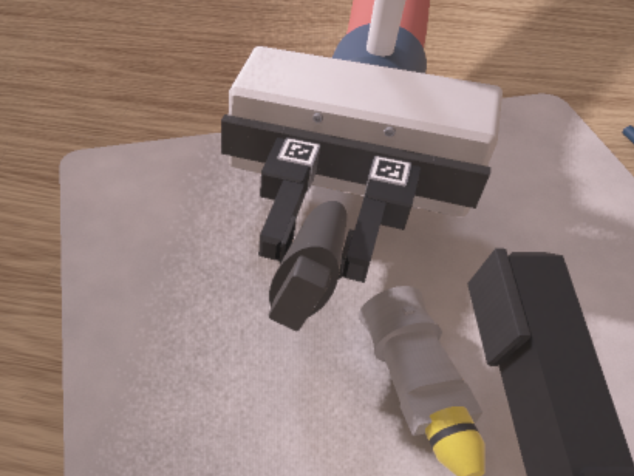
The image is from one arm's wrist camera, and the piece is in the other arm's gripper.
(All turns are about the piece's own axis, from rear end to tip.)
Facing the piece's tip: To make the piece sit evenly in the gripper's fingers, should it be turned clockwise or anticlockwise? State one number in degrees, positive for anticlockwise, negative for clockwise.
15

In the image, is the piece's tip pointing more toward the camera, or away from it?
Toward

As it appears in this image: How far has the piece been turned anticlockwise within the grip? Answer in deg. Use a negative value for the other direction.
-15

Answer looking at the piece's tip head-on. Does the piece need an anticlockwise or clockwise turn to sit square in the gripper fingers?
Anticlockwise

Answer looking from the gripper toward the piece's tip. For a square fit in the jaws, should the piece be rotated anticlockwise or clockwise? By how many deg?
Clockwise, 15°
